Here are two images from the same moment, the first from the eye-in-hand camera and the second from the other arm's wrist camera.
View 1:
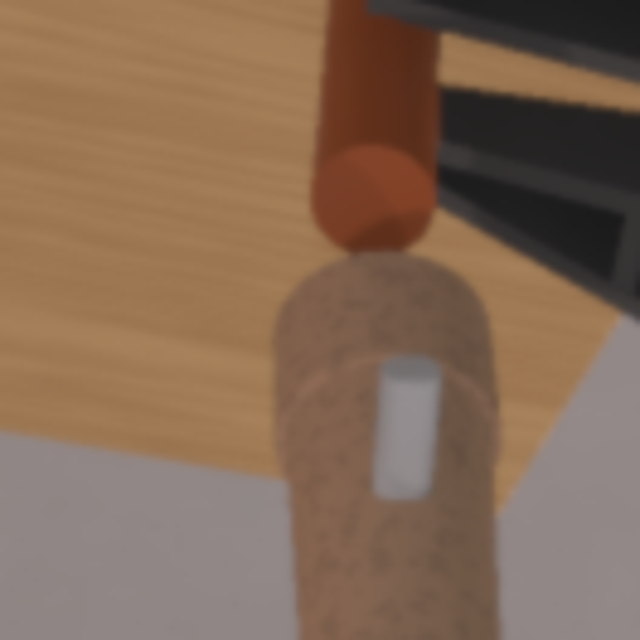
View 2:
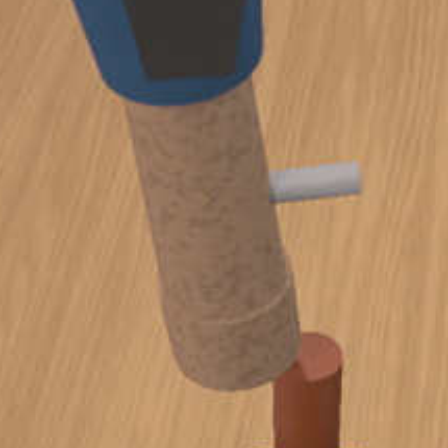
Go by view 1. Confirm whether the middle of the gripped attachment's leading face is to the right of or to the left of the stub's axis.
right

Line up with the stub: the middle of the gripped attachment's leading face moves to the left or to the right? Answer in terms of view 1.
left

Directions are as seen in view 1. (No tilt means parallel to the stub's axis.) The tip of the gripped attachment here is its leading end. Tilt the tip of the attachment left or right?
Right

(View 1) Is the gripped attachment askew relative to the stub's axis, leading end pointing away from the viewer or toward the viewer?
toward

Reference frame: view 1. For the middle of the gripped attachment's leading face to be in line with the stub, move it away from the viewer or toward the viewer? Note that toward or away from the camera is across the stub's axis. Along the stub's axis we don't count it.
toward

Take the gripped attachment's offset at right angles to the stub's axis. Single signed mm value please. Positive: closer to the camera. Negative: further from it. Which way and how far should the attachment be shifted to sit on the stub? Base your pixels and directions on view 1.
7.1

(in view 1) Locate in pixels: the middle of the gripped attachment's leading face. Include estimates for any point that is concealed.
x=382, y=337

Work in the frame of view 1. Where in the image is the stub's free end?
x=372, y=202

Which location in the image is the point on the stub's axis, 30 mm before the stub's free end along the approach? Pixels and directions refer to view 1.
x=354, y=508

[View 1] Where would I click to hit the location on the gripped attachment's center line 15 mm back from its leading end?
x=392, y=508

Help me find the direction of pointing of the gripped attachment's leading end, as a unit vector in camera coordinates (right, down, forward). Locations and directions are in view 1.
[-0.05, -0.75, 0.66]

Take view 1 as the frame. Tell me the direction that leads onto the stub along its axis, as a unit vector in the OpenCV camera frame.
[0.02, -0.68, 0.73]

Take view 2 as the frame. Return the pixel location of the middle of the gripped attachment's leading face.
x=237, y=344

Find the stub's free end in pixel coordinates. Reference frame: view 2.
x=307, y=355

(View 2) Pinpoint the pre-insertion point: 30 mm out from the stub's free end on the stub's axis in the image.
x=309, y=98

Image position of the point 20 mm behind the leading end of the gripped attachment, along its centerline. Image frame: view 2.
x=207, y=189

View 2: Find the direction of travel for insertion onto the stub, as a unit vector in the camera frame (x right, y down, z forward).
[-0.02, 0.66, 0.75]

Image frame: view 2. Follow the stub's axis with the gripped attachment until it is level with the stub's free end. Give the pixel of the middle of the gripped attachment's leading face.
x=238, y=365

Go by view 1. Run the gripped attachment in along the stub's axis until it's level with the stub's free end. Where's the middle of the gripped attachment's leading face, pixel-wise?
x=383, y=310
